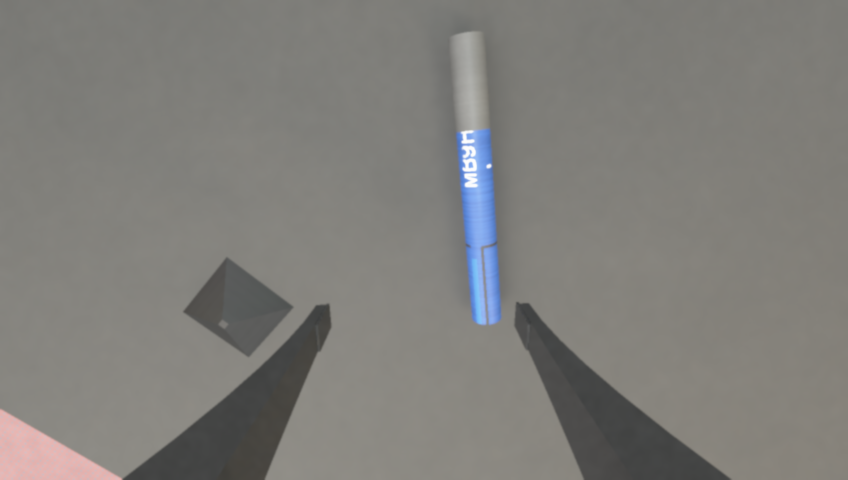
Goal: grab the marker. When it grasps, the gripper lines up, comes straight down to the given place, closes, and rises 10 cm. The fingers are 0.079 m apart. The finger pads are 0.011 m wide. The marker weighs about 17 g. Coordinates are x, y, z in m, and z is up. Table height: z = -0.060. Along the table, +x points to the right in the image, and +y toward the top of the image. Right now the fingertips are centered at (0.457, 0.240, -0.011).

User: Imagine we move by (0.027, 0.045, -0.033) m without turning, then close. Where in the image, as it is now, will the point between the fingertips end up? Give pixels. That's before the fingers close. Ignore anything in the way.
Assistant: (478, 196)

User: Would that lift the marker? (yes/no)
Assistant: no

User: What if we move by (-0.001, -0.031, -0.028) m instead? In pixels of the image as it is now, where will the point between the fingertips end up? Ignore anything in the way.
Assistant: (420, 340)
